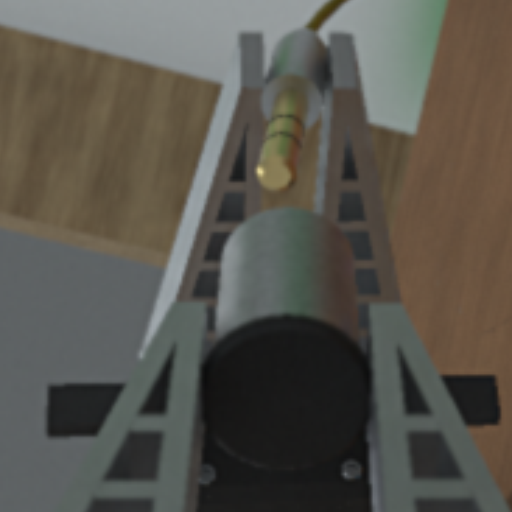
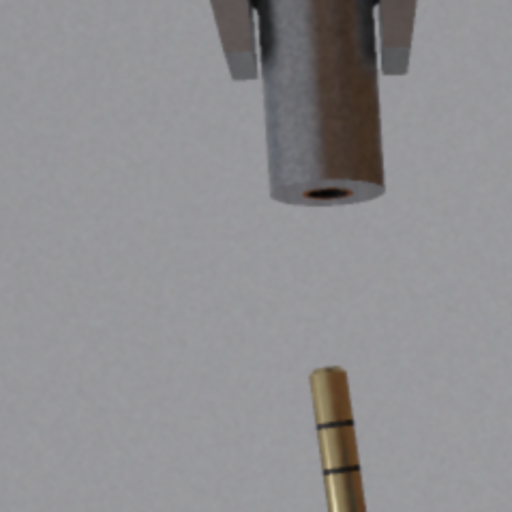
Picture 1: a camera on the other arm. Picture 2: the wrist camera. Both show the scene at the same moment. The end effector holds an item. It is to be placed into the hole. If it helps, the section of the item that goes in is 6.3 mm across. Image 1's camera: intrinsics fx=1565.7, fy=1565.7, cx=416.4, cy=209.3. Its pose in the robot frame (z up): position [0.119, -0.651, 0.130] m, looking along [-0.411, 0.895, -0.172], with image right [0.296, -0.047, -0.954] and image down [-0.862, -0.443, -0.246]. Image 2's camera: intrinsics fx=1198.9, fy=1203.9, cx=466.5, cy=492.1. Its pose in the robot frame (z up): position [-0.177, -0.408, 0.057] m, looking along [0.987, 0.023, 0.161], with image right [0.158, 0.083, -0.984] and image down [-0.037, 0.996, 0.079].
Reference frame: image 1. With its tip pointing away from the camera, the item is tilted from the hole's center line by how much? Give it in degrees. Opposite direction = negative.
0

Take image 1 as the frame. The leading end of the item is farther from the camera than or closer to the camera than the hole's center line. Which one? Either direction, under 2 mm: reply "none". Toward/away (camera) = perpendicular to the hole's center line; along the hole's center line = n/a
none

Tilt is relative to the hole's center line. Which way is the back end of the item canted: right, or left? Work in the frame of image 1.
It's canted right.

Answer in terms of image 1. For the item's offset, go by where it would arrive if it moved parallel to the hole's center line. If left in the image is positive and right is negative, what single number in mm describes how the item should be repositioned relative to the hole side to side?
-2.0 mm

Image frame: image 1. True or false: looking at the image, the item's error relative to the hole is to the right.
False
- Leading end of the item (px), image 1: [276, 175]
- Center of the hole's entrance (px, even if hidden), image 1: [288, 266]
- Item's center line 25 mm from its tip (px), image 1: [289, 114]
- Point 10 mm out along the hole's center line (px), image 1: [288, 234]
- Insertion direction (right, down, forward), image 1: [0.07, 0.45, -0.89]
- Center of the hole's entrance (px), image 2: [327, 193]
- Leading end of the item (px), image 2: [326, 368]
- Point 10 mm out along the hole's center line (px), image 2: [331, 254]
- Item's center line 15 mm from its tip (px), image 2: [339, 458]
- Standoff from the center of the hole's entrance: 28.4 mm
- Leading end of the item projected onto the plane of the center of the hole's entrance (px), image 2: [315, 195]
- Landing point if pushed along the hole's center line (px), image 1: [273, 261]

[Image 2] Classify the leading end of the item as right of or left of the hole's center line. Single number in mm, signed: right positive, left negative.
-2.0

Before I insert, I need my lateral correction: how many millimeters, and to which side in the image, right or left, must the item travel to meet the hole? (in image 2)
2.0 mm, right
